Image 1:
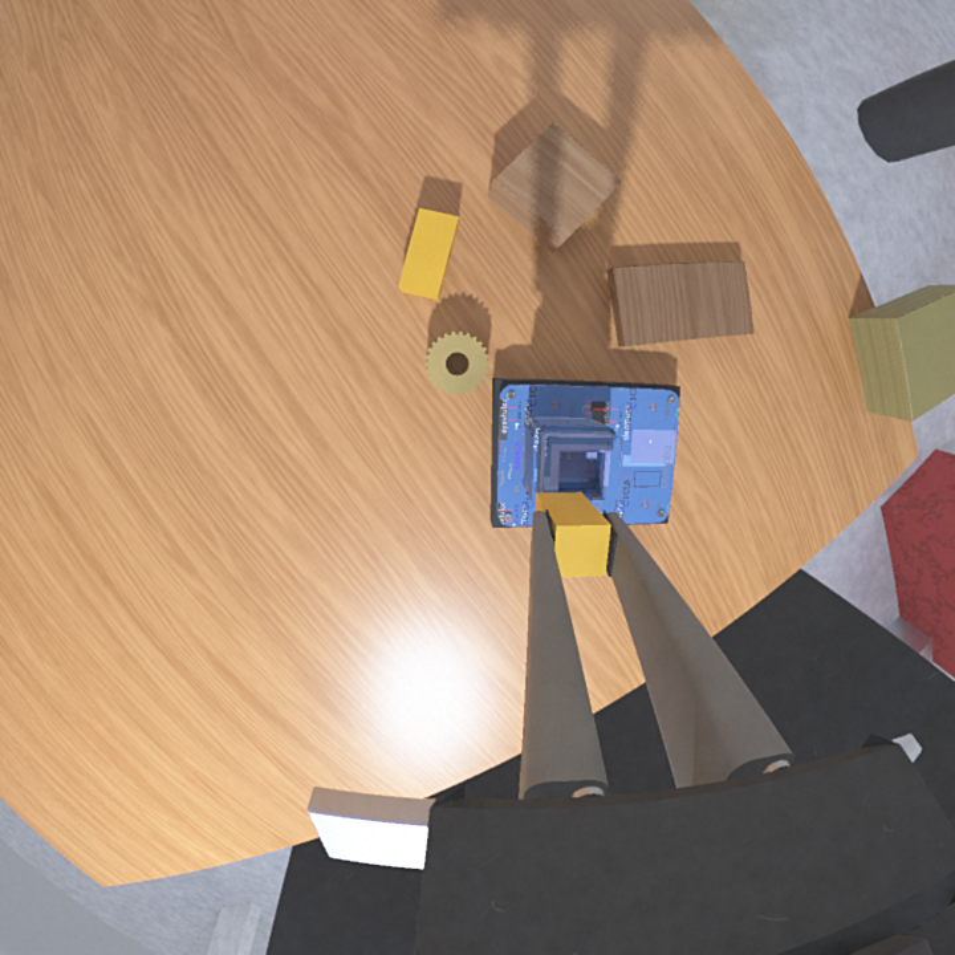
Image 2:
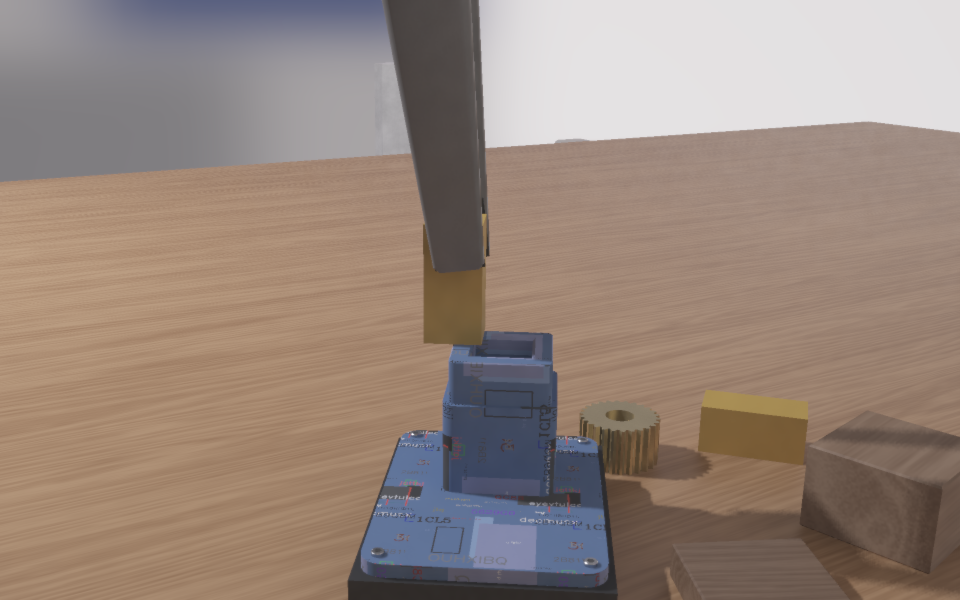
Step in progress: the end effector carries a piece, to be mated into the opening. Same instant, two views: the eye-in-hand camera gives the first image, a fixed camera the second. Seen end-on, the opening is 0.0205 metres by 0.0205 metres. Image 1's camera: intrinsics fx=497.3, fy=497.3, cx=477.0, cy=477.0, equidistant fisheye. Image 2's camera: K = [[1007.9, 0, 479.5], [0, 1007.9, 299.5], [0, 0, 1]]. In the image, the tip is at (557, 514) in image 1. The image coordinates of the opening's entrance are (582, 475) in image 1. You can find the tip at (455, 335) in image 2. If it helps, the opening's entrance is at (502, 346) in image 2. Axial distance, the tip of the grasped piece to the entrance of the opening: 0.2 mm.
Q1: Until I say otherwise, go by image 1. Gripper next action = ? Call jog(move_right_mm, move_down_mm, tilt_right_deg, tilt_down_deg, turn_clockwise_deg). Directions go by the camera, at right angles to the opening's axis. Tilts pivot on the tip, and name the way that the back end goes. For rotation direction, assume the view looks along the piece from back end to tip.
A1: jog(10.4, -17.5, 0, 0, 0)

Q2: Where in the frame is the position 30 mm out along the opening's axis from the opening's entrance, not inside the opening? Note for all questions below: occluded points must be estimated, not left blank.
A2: (602, 494)

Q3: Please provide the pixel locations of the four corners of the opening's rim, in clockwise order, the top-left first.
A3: (560, 452), (606, 452), (603, 498), (558, 498)

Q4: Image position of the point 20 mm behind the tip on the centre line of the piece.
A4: (568, 530)

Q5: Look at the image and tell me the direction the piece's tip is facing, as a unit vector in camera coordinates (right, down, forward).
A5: [-0.06, -0.25, 0.97]

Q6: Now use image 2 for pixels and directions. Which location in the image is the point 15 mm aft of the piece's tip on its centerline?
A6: (455, 295)

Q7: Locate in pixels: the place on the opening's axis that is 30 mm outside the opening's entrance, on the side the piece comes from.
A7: (504, 262)

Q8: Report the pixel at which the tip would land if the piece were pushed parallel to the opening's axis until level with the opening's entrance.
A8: (455, 335)

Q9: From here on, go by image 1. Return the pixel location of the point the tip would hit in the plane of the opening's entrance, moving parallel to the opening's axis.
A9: (557, 514)
